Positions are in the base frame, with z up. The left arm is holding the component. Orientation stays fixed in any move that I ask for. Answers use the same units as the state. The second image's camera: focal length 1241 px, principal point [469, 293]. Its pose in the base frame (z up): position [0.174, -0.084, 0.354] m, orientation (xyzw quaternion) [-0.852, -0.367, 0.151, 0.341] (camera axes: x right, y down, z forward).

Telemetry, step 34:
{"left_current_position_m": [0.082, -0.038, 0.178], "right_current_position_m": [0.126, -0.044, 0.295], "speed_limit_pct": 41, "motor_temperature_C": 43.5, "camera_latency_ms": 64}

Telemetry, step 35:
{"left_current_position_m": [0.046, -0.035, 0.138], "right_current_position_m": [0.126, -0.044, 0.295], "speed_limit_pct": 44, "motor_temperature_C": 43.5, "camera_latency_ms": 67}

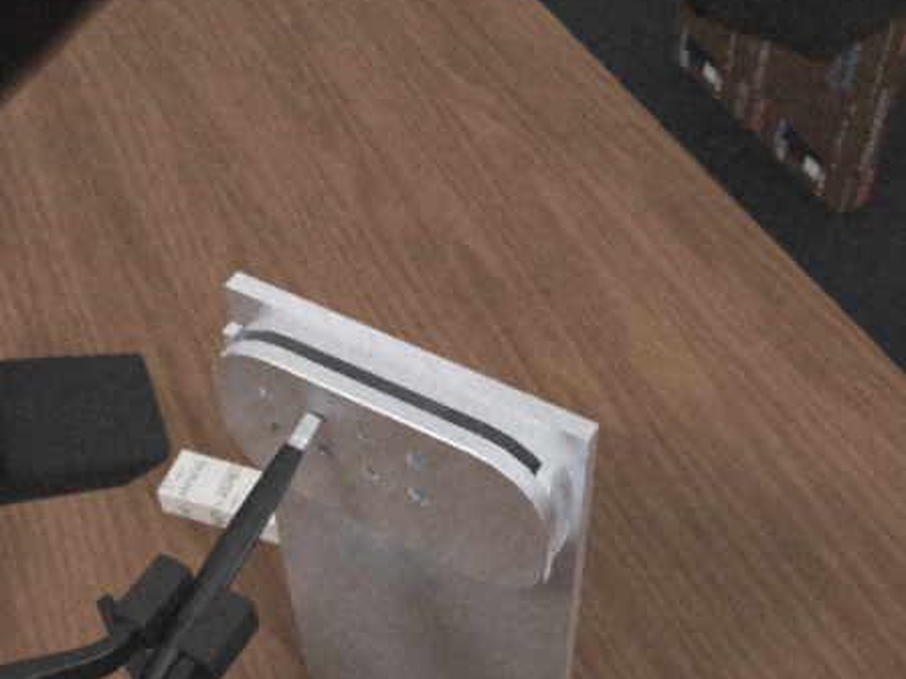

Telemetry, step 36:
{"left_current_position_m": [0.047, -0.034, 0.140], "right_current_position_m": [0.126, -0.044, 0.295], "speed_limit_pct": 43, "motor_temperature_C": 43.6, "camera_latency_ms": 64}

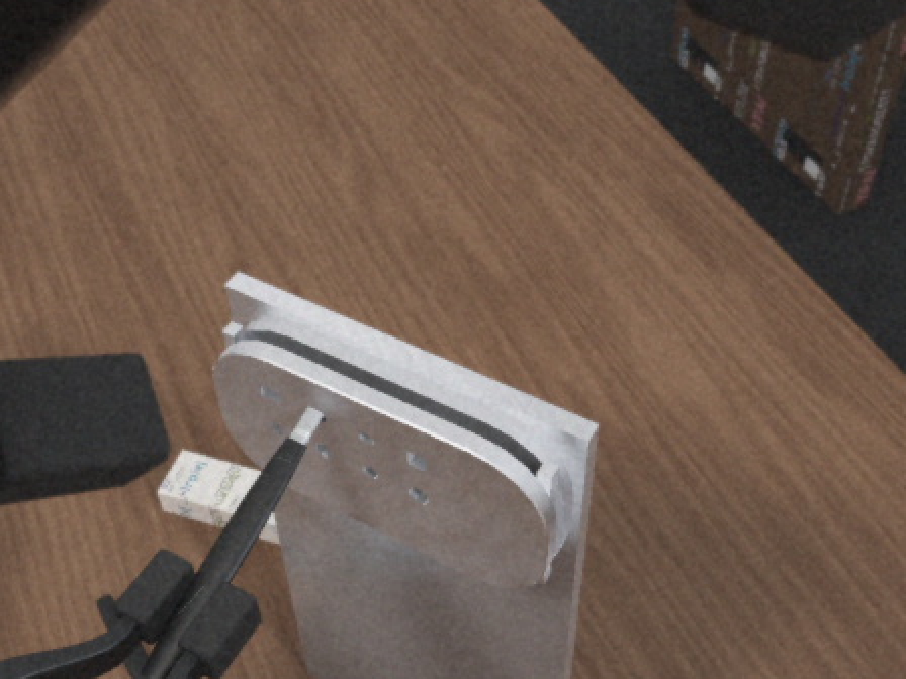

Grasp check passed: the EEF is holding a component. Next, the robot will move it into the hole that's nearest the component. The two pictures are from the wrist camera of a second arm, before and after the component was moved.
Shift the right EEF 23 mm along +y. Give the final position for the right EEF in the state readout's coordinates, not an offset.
[0.126, -0.021, 0.295]
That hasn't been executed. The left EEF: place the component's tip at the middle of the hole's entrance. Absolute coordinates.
[0.046, -0.034, 0.137]
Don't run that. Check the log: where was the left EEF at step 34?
[0.082, -0.038, 0.178]
